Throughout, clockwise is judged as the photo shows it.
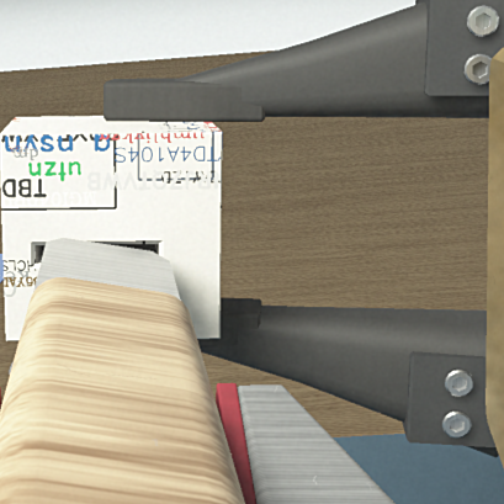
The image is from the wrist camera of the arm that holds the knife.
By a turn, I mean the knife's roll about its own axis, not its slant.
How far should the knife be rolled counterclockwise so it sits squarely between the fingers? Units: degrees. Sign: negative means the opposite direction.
9.7

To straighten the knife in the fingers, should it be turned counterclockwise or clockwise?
Counterclockwise
